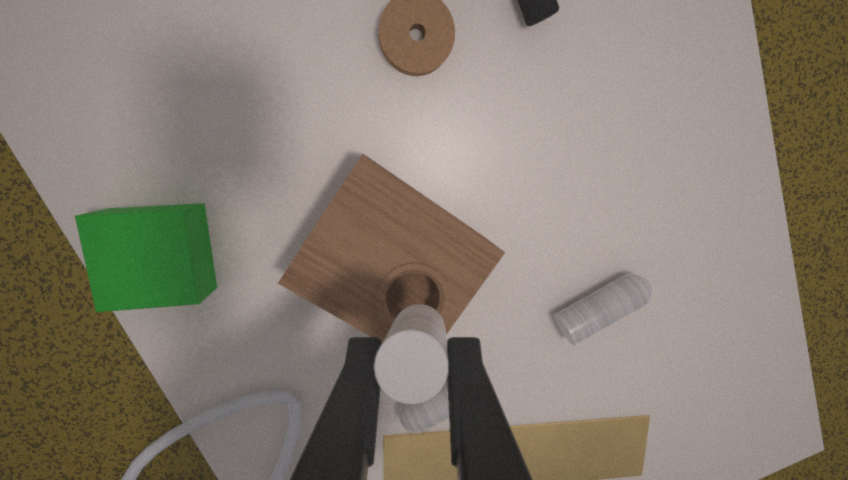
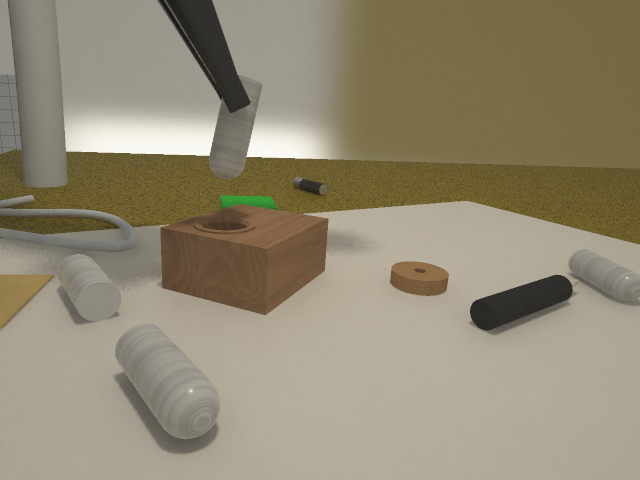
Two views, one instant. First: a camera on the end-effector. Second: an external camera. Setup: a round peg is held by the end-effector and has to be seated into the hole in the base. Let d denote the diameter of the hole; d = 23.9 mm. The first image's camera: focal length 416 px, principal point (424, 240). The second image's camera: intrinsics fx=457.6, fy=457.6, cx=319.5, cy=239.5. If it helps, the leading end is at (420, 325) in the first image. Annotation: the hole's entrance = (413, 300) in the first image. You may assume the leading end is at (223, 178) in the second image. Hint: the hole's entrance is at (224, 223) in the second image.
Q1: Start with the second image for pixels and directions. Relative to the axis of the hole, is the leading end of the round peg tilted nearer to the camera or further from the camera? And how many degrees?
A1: 9 deg nearer
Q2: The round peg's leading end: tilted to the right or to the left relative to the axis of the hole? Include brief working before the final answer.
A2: Leading end at (223, 178)
50 mm back along its center line: (244, 84)
If it were straight, that would be at (223, 78)
The difference has a component of 20.8 px to the right
At about 2.0 px/mm, that's 20.8 / 2.0 = 10.4 mm
Its back end leans asin(10.4 / 50) = 12° that way, so its leading end points to the left
So: left
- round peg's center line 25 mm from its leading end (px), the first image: (416, 341)
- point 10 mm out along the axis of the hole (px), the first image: (416, 308)
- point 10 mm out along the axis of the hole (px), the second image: (225, 205)
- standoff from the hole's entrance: 24.8 mm
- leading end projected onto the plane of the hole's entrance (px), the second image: (222, 223)
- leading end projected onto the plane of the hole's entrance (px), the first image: (413, 302)
